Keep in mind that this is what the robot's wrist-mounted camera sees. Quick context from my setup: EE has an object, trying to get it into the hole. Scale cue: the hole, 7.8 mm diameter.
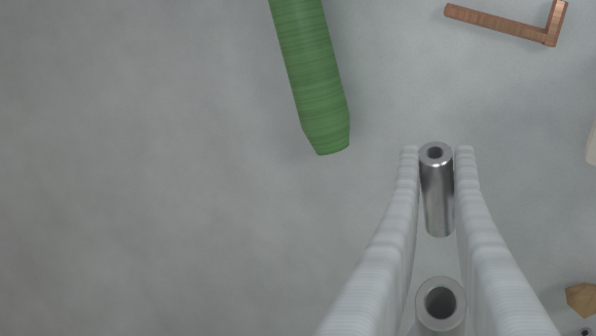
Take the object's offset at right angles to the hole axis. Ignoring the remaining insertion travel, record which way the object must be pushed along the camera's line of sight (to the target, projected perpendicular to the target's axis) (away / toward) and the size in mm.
Toward, 5.1 mm
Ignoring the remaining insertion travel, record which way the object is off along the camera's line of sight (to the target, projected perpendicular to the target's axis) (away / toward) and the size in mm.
Away, 5.1 mm
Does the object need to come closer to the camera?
Yes.
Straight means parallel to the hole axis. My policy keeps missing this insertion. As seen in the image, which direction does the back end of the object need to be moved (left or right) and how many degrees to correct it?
Right, 3 degrees
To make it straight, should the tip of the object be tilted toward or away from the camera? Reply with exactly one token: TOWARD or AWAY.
AWAY
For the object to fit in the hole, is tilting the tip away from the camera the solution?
Yes
